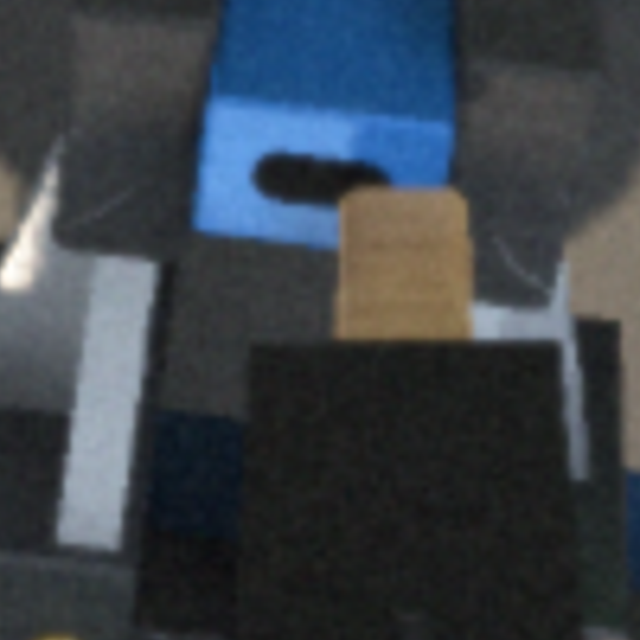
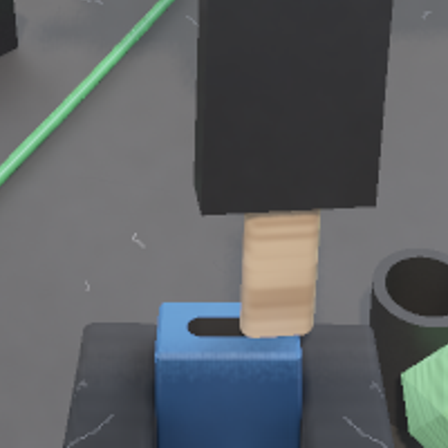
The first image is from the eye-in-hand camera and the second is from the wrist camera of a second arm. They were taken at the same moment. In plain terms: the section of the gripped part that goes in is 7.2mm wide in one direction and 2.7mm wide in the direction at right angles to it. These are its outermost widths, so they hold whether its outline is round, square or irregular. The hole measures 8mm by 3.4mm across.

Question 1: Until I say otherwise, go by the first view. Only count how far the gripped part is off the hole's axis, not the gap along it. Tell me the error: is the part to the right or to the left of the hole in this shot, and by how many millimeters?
To the right, 5 millimeters

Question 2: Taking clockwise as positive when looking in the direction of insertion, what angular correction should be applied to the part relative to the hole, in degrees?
8°

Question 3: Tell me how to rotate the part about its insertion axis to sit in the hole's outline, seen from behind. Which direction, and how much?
Clockwise, 8 degrees

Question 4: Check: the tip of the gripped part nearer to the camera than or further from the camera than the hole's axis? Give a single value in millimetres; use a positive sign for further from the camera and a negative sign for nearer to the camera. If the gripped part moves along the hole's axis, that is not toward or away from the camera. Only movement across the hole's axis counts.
1

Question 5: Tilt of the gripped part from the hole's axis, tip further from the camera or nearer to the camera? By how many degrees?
5 degrees nearer

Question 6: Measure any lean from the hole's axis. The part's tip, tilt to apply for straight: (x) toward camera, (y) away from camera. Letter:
y
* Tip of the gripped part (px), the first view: x=403, y=205
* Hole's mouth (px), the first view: x=321, y=182
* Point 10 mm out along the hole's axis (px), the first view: x=314, y=285
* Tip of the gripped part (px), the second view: x=276, y=327
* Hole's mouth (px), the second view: x=227, y=326
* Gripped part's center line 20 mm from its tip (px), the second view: x=286, y=142
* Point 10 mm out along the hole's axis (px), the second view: x=227, y=232
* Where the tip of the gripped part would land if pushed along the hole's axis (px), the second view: x=276, y=330
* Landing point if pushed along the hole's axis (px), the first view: x=403, y=202

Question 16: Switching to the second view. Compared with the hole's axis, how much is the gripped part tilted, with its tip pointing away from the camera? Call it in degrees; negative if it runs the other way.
4

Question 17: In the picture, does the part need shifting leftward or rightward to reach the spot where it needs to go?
It needs shifting leftward.
